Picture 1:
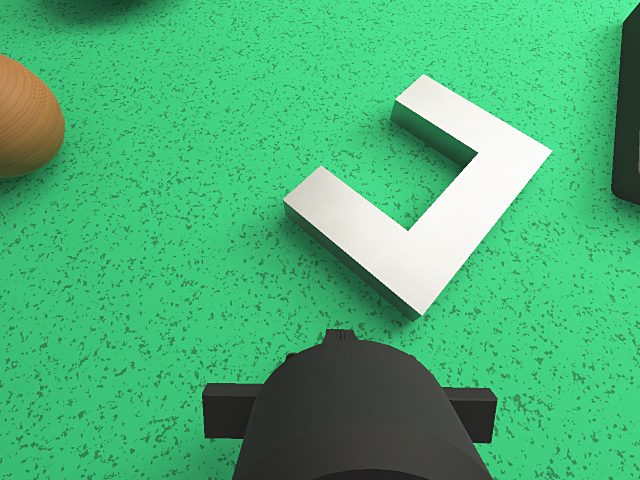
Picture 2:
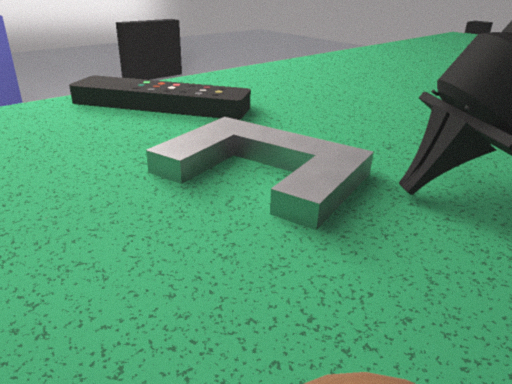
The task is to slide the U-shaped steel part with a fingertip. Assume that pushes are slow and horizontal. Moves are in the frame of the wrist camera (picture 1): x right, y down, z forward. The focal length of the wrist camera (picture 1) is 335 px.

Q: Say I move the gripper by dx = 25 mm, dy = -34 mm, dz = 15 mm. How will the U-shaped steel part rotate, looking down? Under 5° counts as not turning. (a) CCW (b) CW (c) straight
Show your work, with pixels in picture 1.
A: The push goes from (339, 333) to (387, 258).
In picture 1, it goes mostly up.
The center of mass is at (430, 191).
The push's line passes through the center of mass.
Pushing up, through the center of mass, slides it with almost no turn.
Answer: c
